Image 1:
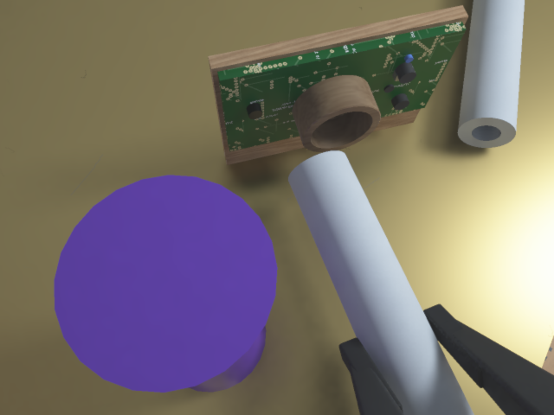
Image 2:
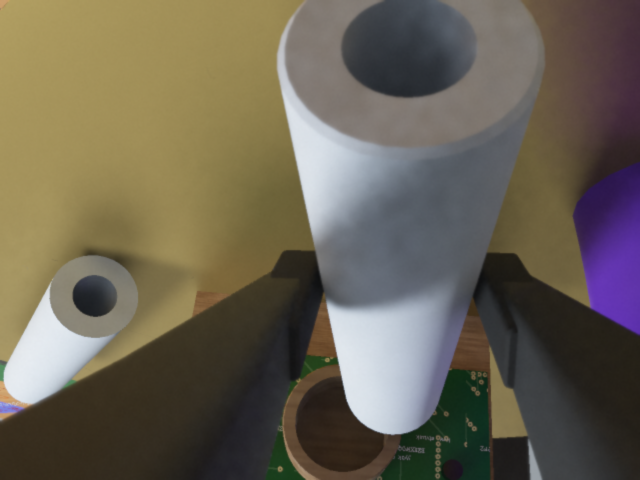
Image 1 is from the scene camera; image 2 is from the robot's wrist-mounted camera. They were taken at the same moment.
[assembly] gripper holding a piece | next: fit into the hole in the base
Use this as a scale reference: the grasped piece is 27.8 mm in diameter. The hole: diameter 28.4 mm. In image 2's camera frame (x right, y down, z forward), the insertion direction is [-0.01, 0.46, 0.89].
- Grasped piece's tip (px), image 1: (317, 168)
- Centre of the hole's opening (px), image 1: (341, 130)
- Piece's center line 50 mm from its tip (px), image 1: (364, 270)
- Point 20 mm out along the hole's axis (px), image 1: (356, 170)
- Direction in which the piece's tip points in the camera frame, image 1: [-0.36, -0.87, 0.35]
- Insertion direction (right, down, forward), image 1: [-0.26, -0.89, 0.36]
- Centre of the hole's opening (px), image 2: (342, 422)
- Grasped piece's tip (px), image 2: (392, 385)
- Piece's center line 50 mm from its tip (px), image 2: (394, 327)
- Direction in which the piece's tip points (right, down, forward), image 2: [0.09, 0.46, 0.88]
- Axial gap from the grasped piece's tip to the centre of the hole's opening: 10 mm
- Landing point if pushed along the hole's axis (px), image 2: (388, 394)
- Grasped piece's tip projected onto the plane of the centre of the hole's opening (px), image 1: (310, 148)
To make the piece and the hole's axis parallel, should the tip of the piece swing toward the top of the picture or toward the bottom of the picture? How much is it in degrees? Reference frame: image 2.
0°
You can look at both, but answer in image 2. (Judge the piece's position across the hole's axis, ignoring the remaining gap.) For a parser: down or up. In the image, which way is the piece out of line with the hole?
up
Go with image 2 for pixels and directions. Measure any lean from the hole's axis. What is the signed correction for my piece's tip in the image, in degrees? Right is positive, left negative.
-6°
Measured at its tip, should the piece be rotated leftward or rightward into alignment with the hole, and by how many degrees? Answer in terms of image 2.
Leftward, 6°
